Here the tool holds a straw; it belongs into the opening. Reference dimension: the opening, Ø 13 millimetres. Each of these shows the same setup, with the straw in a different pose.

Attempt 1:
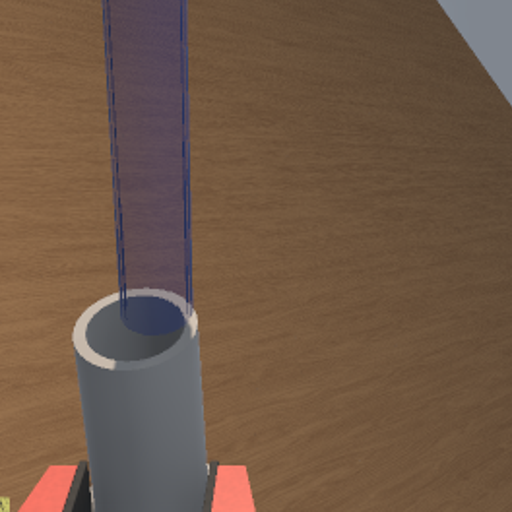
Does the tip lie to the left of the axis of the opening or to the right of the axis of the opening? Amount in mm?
3 mm right
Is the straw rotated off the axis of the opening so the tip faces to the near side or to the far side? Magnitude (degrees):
1° to the far side
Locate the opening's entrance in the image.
(135, 326)
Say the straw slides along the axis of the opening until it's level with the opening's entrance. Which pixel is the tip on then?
(158, 326)

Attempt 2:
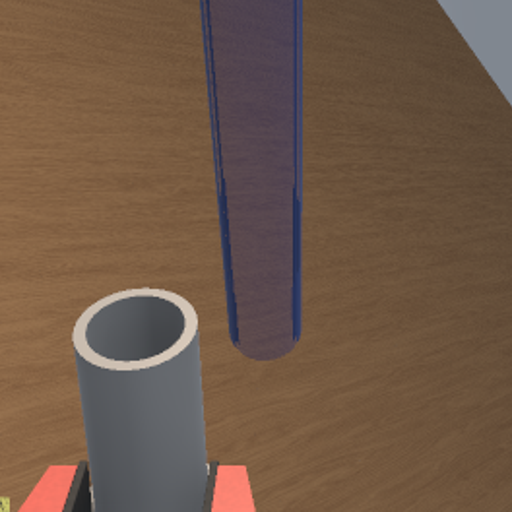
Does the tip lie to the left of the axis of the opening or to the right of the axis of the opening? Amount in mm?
17 mm right
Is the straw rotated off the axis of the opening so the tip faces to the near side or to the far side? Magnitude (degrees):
19° to the far side
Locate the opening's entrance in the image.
(135, 326)
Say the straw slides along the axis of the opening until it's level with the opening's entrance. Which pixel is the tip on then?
(265, 337)

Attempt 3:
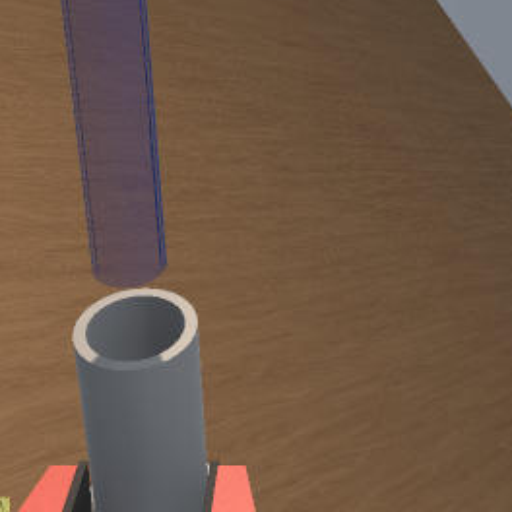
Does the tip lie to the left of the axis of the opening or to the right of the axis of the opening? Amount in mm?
0 mm
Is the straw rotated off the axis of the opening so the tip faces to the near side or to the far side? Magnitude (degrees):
0°
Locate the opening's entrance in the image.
(135, 326)
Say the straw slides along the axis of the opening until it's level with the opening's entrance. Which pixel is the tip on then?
(135, 326)

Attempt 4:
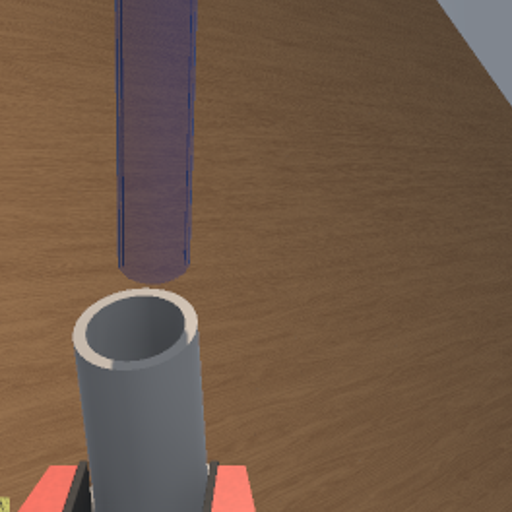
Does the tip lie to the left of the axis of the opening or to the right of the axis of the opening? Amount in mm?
3 mm right
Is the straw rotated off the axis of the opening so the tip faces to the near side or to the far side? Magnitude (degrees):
3° to the far side
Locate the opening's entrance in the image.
(135, 326)
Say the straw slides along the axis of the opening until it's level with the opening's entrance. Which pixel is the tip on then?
(158, 310)

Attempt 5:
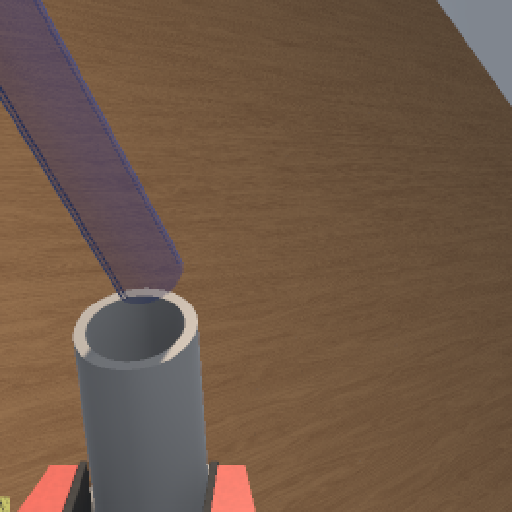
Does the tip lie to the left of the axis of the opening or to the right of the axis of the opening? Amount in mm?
3 mm right
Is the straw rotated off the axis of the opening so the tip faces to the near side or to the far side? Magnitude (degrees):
5° to the far side
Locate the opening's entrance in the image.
(135, 326)
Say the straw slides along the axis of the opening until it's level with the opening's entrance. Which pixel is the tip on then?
(153, 304)

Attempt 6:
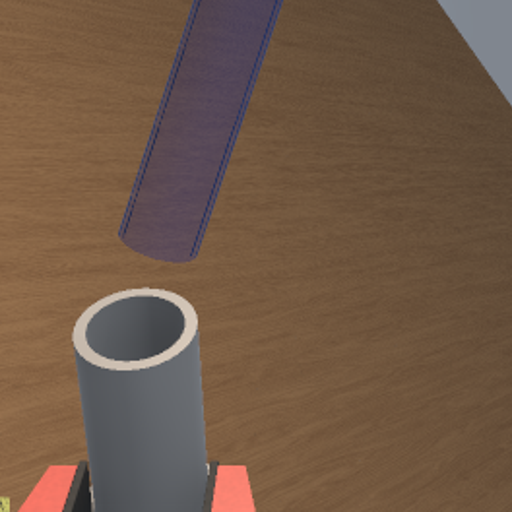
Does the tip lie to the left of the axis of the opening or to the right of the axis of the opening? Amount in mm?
4 mm right
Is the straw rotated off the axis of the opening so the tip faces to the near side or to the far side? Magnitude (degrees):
11° to the near side
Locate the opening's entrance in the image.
(135, 326)
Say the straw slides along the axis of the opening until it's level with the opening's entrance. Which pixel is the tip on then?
(169, 378)

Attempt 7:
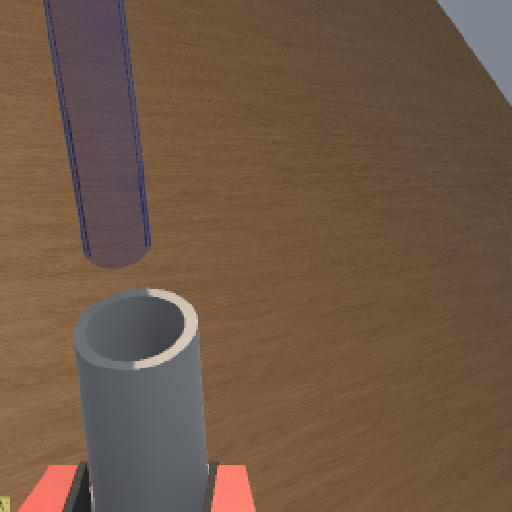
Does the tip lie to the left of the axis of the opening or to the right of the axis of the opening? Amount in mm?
1 mm left
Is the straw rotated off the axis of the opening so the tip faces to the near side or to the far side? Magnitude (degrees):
7° to the far side
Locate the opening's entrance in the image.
(135, 326)
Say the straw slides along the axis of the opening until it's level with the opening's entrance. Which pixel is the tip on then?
(121, 277)

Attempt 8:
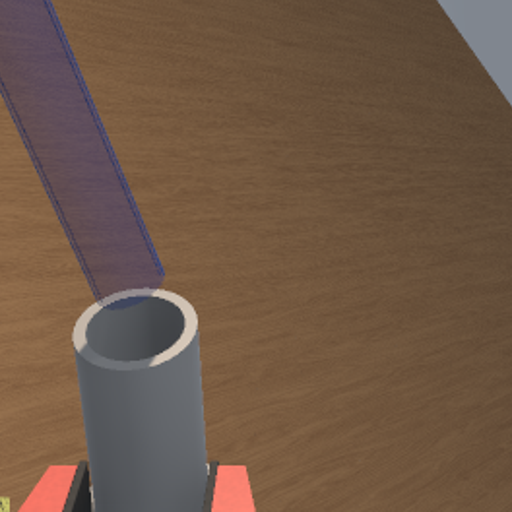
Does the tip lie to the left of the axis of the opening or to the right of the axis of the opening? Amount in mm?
0 mm
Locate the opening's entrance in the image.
(135, 326)
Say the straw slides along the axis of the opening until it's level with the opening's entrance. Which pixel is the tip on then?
(133, 317)
